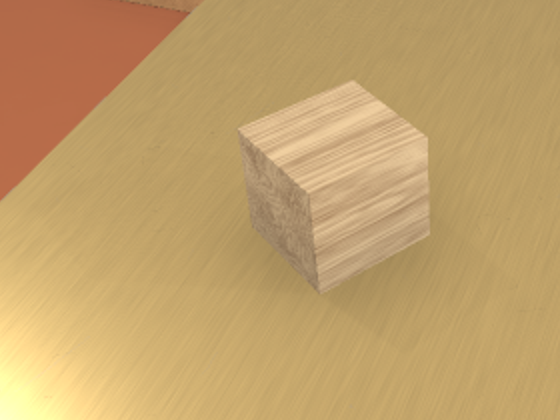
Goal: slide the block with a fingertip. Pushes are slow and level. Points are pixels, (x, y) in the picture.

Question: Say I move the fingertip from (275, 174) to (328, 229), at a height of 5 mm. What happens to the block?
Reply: It slides, and turns counterclockwise by about 15° (seen from above).
